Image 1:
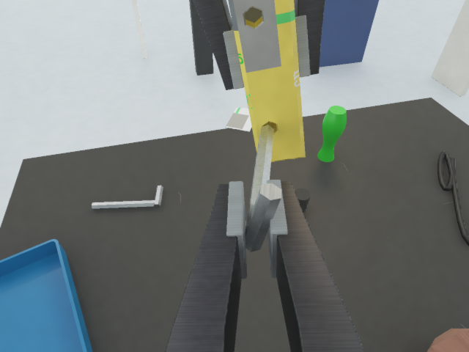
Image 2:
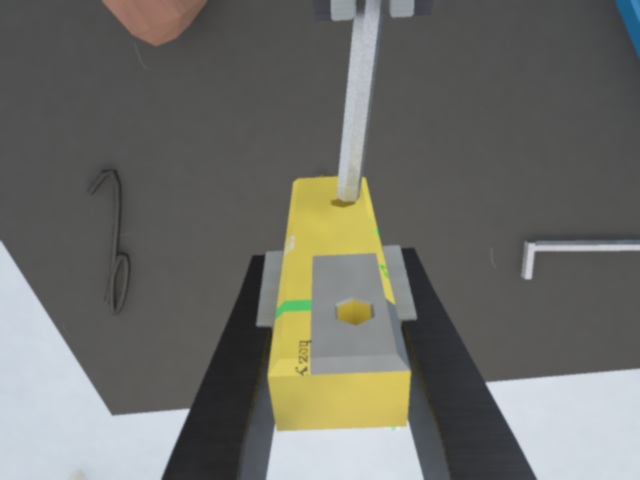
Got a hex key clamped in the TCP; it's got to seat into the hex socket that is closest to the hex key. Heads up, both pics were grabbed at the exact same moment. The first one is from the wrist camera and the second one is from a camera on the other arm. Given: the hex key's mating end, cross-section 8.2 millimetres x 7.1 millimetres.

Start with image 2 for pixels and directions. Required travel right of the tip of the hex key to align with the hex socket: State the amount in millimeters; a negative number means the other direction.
-1.8

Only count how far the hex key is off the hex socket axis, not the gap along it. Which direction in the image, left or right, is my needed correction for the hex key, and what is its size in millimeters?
Left, 1.8 mm

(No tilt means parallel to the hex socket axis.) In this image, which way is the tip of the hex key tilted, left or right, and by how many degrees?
Left, 7 degrees

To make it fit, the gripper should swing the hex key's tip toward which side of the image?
Right

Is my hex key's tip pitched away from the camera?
No.

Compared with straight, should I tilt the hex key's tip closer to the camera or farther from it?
Farther from the camera.

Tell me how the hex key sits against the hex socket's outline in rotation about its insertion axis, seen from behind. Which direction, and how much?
Clockwise, 22 degrees
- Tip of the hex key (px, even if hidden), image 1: (266, 130)
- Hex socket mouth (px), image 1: (270, 128)
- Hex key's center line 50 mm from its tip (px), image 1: (259, 193)
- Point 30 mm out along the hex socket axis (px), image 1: (274, 160)
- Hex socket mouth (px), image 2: (342, 201)
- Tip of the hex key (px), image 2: (348, 198)
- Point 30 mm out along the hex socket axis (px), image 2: (339, 112)
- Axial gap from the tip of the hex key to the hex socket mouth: 0.8 mm
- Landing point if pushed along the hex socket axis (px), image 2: (348, 200)
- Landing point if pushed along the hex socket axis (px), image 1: (266, 129)

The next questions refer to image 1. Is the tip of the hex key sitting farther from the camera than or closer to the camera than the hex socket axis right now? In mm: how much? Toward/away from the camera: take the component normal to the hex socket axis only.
Farther, 0.1 mm
